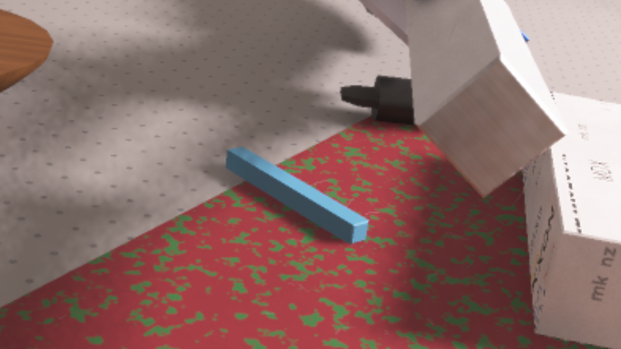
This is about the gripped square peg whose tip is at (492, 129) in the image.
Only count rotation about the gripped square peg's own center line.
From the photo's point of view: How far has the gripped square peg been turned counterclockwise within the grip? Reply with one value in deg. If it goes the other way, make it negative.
-6
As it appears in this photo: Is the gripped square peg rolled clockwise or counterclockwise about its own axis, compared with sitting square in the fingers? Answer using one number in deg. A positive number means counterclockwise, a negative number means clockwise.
-6
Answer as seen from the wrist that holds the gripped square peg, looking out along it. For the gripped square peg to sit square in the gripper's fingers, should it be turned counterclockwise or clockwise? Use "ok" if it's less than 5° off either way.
Clockwise
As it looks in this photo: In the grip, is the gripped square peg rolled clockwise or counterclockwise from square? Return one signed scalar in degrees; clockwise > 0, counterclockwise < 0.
6
